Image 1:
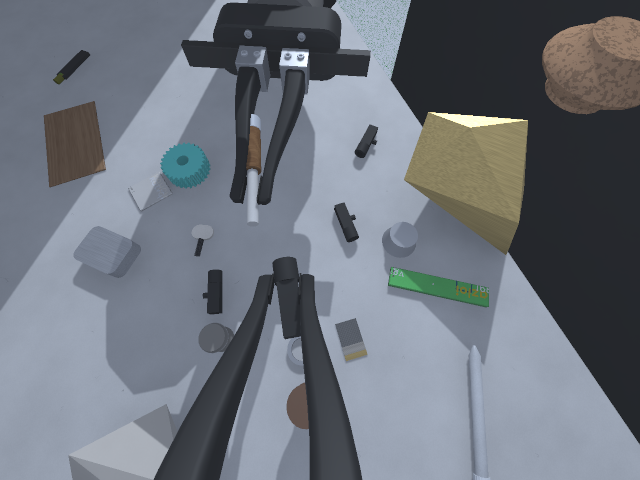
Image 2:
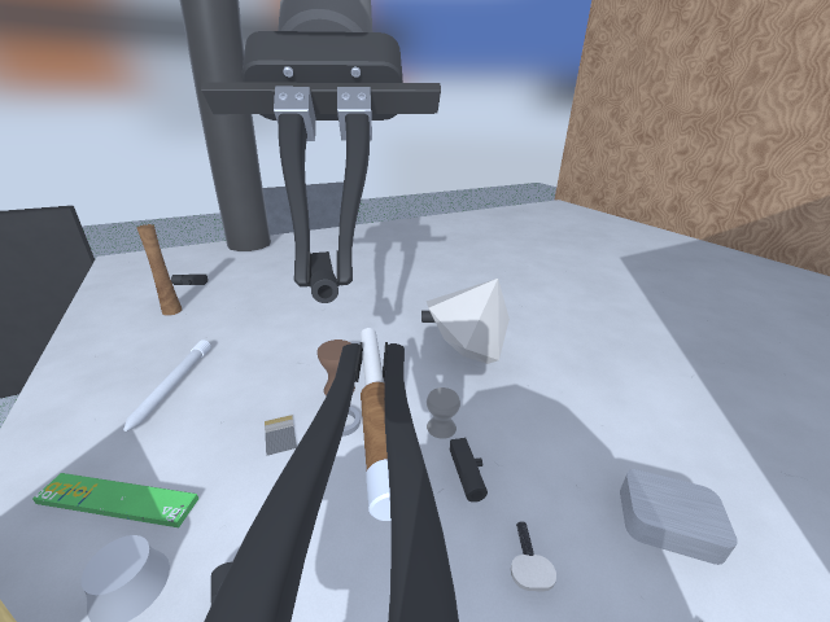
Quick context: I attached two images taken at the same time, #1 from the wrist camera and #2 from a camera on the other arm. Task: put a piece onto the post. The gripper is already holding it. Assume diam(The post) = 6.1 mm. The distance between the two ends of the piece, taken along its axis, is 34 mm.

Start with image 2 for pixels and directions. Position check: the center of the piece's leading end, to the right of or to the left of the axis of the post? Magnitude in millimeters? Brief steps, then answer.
Leading end at (325,291), post at (368,334)
Gap along the axis ≈ 24.1 mm
Pushed straight on, it lands at (323,322)
Its miss has a component of 44.0 px left
Scale that way ≈ 2.71 px/mm
Offset = 44.0 / 2.71 = 16.2 mm
Answer: Left, 16.2 mm

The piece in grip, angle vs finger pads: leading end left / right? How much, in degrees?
Right, 10°

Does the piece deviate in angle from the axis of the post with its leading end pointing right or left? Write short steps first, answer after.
Leading end at (325,291)
30 mm back along its center line: (320,263)
If it were straight, that would be at (326,263)
The difference has a component of 5.9 px left
At about 2.11 px/mm, that's 5.9 / 2.11 = 2.8 mm
Its back end leans asin(2.8 / 30) = 5° that way, so its leading end points right
Answer: Right

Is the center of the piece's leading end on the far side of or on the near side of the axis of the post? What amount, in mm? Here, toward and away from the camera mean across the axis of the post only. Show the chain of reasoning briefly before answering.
Image 2: leading end at (325,291), post at (368,334)
Image 1: leading end at (284,261), post at (252,224)
Let g be the gap along the axis, d the offset away from image 2's camera, and s the offset to the right in image 2
s ≈ -16.2 mm
In image 2 it looks 20.2 mm out along the axis: 0.56 g - 0.83 d - 0.08 s = 20.2
In image 1 it looks 17.1 mm out along the axis: 0.9 g + 0.43 d + 0.1 s = 17.1
Solving: g = 24.0 mm, d = -6.6 mm
Answer: Near side, 6.6 mm

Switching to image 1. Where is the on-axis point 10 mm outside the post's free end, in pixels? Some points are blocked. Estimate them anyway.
(252,241)

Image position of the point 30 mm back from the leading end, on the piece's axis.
(293,326)

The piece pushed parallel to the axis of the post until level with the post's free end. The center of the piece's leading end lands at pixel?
(282,215)

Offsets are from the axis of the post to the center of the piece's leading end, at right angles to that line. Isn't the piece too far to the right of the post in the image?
Yes
